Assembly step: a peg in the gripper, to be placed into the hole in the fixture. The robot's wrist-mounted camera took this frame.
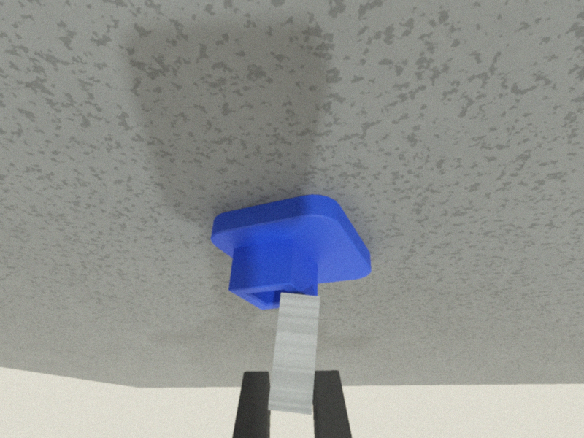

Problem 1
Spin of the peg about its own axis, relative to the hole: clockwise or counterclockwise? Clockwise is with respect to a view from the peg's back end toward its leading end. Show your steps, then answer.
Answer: Across its leading end, its midline runs from x=281, y=296 to x=318, y=300
Matched to the hole, that would run from x=283, y=298 to x=317, y=298
So it's rolled about 24° clockwise
Final answer: clockwise
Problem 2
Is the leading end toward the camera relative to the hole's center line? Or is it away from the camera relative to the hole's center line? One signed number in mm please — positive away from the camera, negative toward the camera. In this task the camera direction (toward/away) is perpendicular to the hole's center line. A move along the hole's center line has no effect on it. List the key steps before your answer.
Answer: Leading end at x=300, y=298, hole at x=274, y=298
Gap along the axis ≈ 1.3 mm
Pushed straight in, it lands at x=300, y=295
Its miss has a component of 4.4 px toward the camera
Scale that way ≈ 0.88 px/mm
Offset = 4.4 / 0.88 = 5.0 mm
Final answer: -5.0
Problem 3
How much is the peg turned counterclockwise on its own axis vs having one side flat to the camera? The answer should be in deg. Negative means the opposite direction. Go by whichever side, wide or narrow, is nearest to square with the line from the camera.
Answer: 1
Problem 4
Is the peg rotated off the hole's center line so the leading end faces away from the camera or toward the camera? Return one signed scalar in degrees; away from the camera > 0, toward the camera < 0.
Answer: -6
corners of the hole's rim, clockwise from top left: x=248, y=294, x=283, y=290, x=299, y=302, x=266, y=305
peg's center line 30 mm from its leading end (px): x=291, y=391
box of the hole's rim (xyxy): [248, 290, 299, 305]
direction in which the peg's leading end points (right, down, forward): [0.10, -0.91, 0.39]
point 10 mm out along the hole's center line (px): x=272, y=325
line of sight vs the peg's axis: 79°
